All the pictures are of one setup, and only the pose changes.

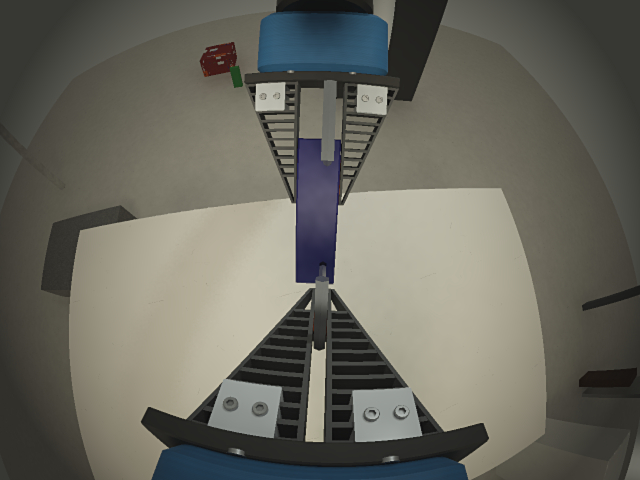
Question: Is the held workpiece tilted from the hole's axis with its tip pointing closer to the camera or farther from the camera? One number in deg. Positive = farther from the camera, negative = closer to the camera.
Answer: 0
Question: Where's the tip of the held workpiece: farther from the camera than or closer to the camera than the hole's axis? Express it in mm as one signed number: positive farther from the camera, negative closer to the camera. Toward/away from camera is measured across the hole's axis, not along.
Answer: 0.0
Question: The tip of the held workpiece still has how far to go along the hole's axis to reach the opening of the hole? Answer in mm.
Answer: 5.2 mm

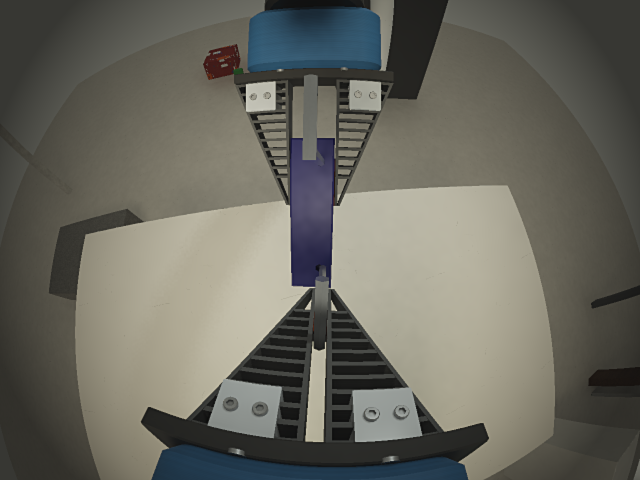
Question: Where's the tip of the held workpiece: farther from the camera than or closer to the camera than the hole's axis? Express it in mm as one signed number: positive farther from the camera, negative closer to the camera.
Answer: -0.3
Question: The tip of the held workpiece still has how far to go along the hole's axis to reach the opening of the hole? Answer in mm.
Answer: 0.2 mm

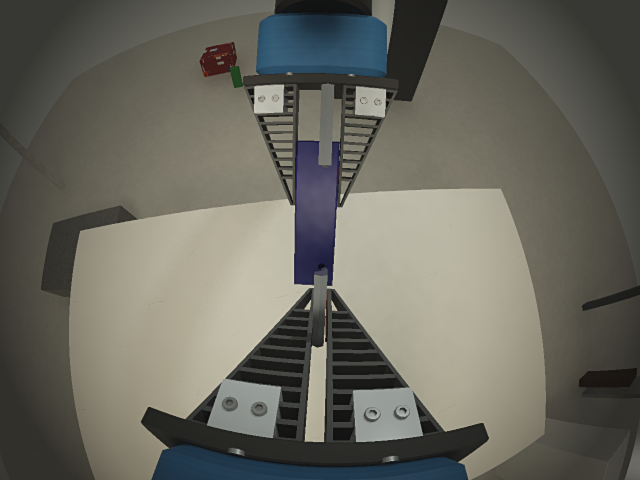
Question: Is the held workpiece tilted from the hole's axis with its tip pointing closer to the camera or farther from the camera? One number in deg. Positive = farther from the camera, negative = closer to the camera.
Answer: 2
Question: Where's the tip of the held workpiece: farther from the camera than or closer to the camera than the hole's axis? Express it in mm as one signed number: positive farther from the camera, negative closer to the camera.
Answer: 0.2
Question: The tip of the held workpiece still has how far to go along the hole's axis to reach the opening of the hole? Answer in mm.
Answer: 5.5 mm

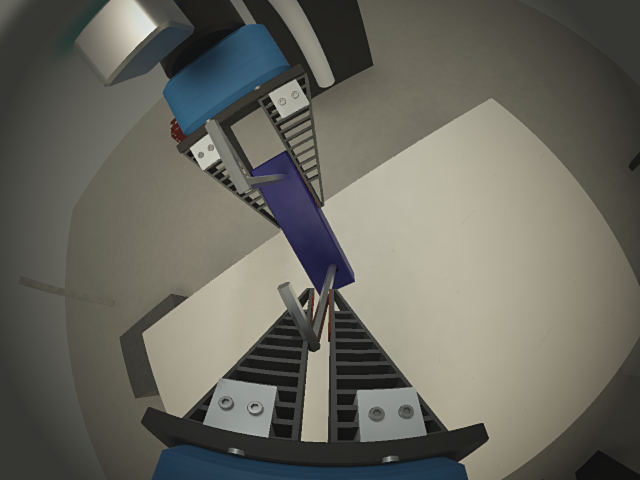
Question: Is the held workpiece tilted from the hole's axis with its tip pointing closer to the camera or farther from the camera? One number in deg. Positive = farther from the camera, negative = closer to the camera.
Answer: -1
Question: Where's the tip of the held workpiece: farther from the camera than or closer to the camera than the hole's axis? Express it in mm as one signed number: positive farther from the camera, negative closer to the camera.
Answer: -2.5
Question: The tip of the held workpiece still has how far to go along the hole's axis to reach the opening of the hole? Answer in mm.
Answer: 1.8 mm

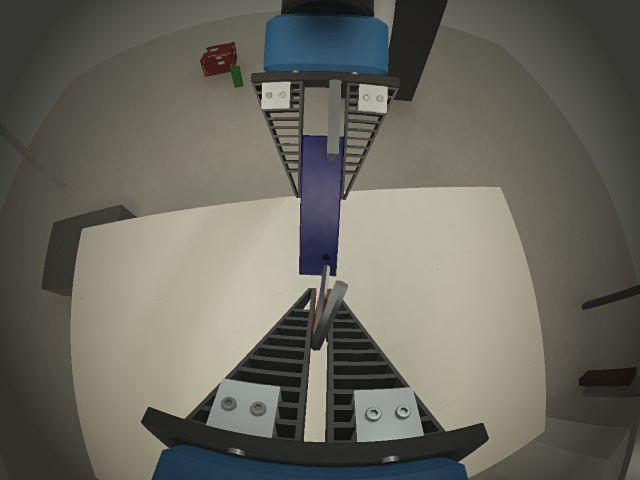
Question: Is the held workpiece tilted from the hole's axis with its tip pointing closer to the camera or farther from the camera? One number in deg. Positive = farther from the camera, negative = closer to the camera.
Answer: 0
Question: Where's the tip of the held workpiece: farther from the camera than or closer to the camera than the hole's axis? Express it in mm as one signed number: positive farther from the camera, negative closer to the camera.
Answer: 2.6
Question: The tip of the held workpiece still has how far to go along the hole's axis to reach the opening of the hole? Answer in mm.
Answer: 11.9 mm

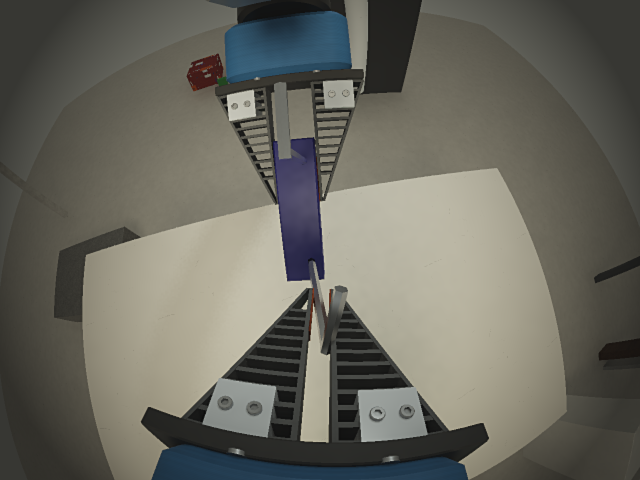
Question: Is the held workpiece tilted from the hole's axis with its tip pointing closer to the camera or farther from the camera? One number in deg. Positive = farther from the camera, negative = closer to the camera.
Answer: -3
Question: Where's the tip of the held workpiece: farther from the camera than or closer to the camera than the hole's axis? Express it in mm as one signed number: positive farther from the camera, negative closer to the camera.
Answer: -1.9
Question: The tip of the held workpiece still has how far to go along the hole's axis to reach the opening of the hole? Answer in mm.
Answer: 8.7 mm

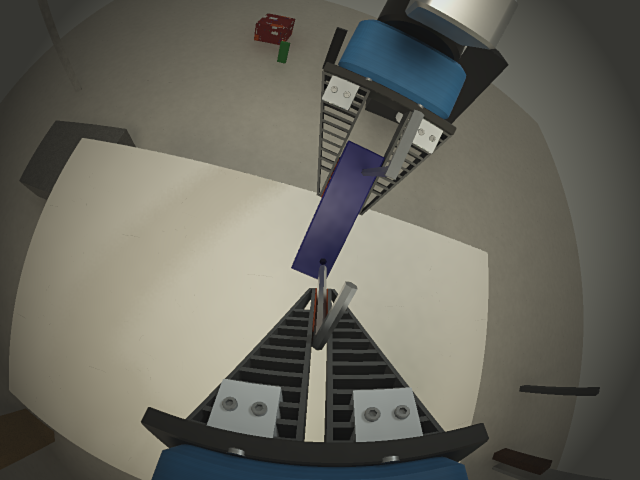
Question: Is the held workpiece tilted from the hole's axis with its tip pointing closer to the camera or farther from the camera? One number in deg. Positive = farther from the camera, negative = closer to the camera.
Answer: 0
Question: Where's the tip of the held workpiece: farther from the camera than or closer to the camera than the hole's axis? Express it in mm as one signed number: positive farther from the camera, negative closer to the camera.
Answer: 0.0
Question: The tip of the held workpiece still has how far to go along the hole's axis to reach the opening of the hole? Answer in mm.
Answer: 11.6 mm

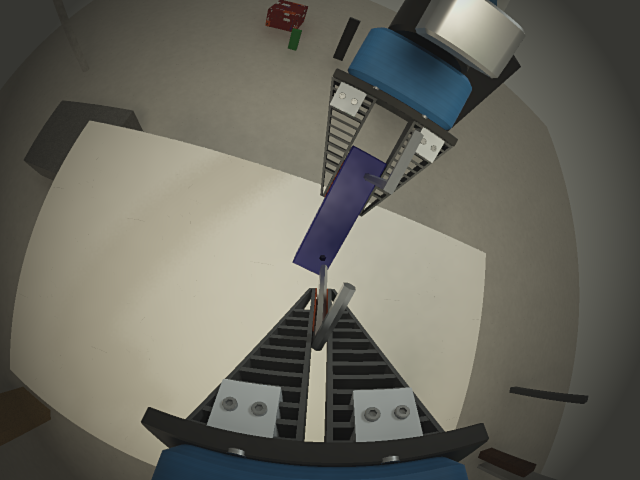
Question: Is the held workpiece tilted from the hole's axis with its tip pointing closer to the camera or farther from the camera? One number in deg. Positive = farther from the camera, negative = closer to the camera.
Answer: 2
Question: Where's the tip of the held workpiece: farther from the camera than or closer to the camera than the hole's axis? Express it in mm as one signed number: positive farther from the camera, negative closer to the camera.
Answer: -2.8
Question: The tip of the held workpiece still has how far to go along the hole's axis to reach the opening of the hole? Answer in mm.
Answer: 22.4 mm
